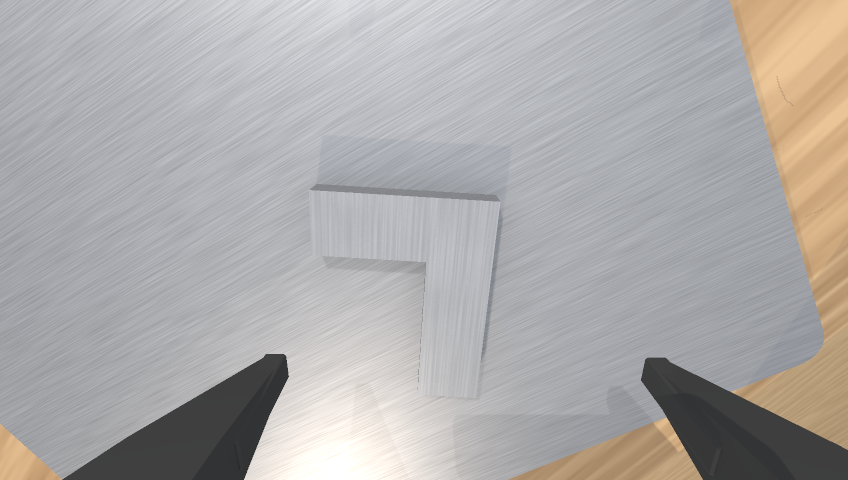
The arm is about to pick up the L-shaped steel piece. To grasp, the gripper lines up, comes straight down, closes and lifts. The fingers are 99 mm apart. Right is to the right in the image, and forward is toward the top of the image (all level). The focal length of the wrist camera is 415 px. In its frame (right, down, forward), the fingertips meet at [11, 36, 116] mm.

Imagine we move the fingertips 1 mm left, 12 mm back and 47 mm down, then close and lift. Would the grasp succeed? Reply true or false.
true
